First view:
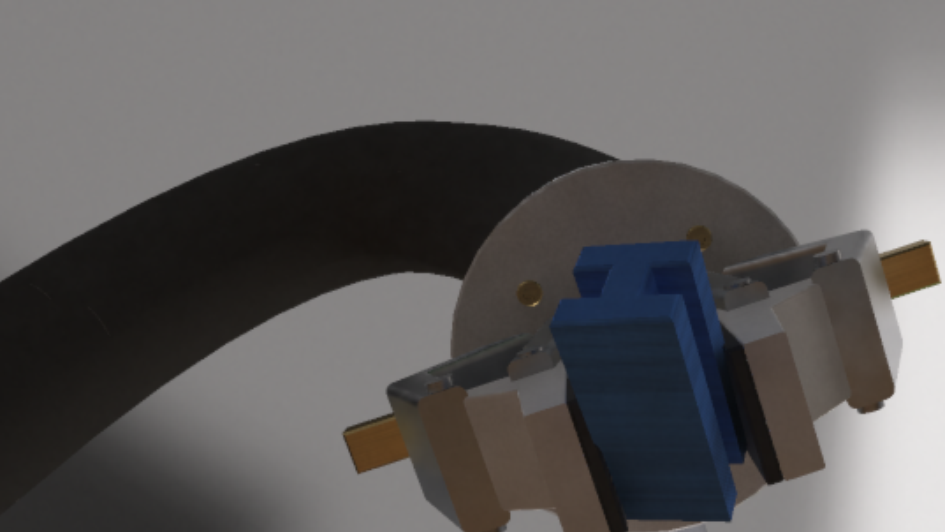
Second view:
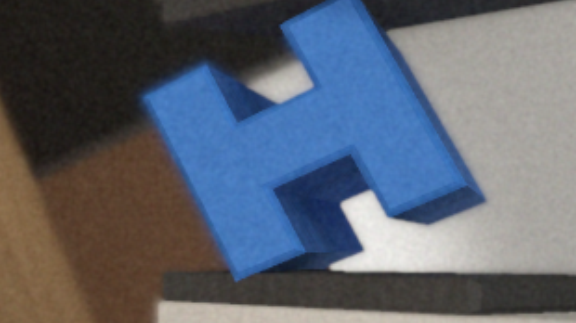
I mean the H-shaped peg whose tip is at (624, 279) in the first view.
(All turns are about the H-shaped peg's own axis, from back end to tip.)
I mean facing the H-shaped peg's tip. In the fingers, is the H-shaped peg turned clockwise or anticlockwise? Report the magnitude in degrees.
clockwise, 25°

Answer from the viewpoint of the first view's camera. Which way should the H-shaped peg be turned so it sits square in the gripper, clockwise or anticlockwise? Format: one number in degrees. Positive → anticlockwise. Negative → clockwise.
25
